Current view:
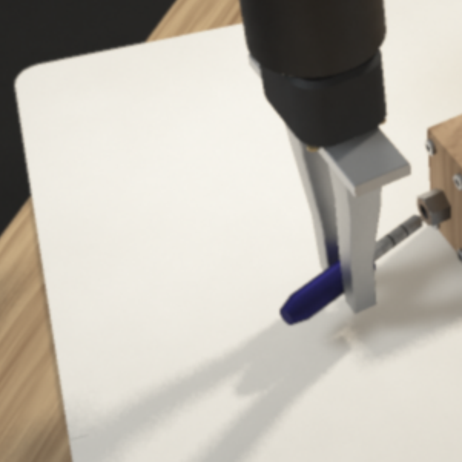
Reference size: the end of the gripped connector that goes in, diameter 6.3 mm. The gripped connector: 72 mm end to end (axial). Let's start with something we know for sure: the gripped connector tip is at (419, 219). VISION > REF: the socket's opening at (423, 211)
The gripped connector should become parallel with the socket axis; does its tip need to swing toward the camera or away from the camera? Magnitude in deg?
Toward, 10 degrees
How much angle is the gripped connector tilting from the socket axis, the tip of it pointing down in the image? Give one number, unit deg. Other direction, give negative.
-11
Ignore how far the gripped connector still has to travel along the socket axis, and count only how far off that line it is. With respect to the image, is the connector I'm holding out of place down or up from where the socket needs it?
down
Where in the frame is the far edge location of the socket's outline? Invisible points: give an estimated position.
(421, 212)
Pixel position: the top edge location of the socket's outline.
(420, 203)
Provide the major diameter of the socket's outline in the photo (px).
17 px
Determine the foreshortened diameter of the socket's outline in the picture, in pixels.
5 px
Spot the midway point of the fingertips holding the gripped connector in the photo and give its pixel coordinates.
(347, 284)
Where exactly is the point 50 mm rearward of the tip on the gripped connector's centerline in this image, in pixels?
(328, 286)
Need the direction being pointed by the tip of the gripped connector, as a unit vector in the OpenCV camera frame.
[0.67, -0.47, 0.57]
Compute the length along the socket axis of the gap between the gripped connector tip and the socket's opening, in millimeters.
3 mm
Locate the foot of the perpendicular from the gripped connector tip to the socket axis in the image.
(418, 214)
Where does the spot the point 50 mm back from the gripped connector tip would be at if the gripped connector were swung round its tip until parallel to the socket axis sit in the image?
(309, 266)
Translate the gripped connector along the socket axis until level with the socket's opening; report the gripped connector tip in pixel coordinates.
(425, 217)
